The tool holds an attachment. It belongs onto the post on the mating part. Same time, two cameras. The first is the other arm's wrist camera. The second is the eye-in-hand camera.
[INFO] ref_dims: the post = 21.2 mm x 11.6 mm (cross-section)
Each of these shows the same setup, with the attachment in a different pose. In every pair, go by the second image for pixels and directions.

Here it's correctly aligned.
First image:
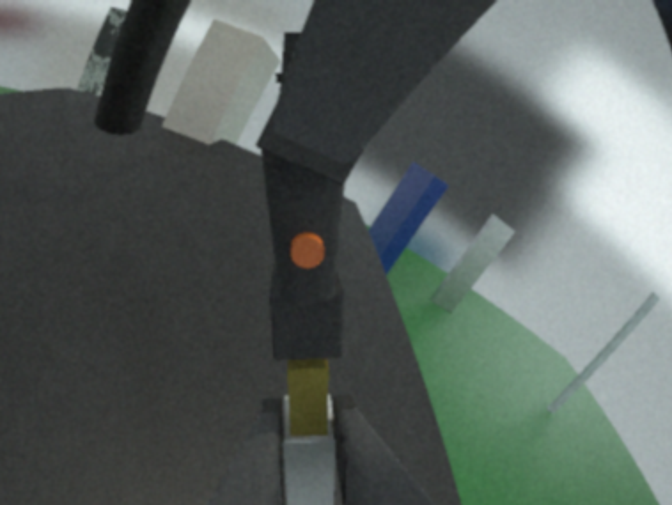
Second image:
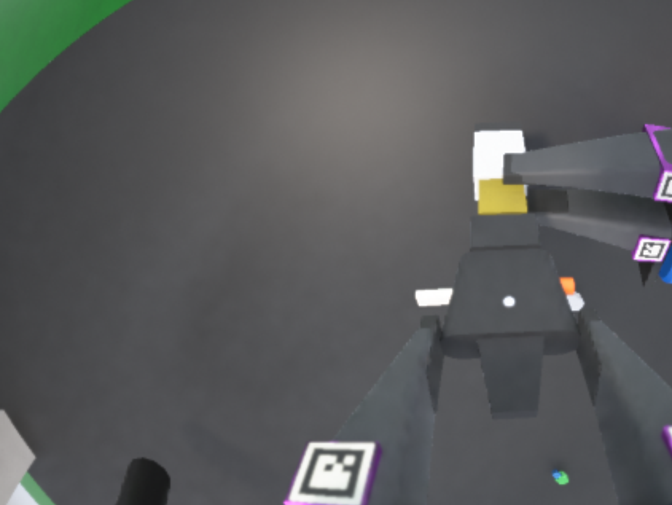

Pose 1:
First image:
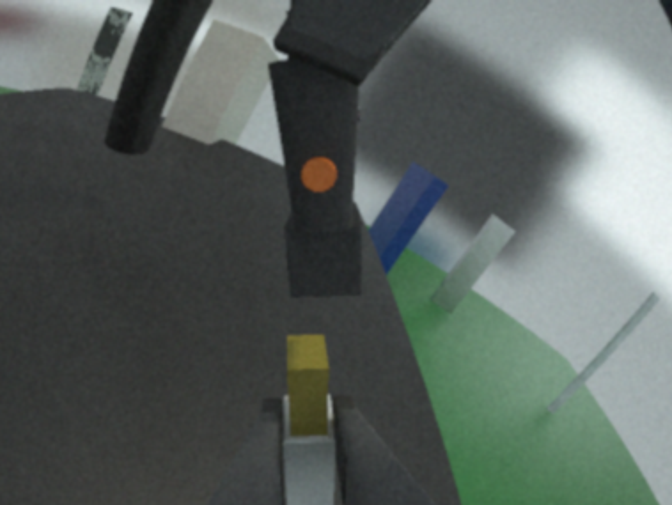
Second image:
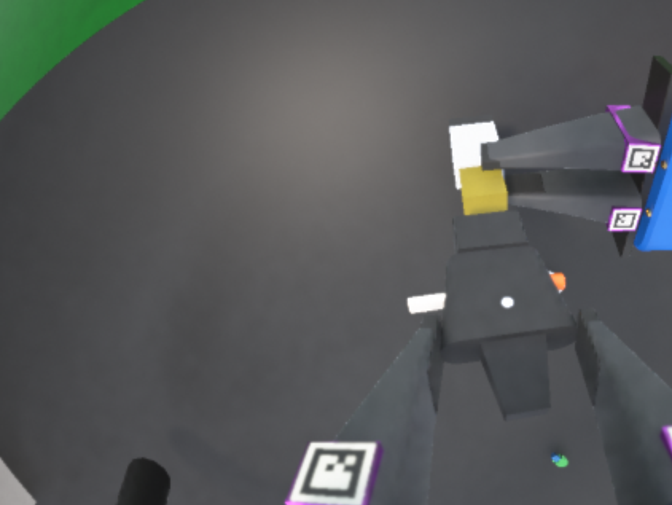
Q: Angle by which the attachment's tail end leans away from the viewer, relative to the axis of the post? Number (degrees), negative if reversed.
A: 3
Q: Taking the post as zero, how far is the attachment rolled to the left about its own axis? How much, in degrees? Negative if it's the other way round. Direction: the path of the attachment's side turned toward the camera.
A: -5
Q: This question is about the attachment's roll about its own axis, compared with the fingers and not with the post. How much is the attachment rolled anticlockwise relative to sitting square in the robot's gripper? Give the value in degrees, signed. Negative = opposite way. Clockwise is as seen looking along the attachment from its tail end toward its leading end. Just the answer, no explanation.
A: -5
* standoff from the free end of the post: 22.2 mm

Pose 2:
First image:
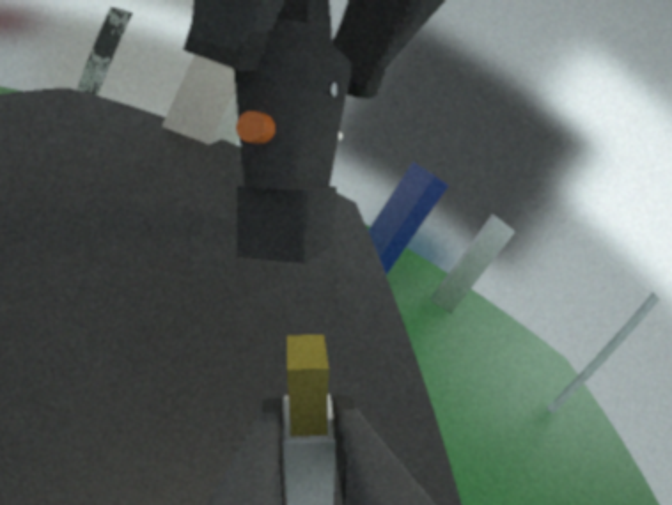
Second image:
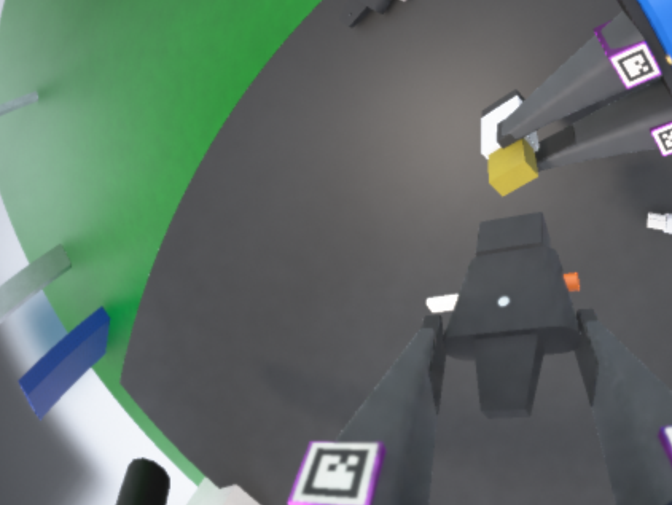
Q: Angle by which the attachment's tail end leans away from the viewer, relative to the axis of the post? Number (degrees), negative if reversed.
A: -2
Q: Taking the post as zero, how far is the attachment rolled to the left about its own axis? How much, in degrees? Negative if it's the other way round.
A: -21
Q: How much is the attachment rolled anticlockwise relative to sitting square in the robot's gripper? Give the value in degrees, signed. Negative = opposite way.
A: 15
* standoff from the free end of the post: 30.0 mm
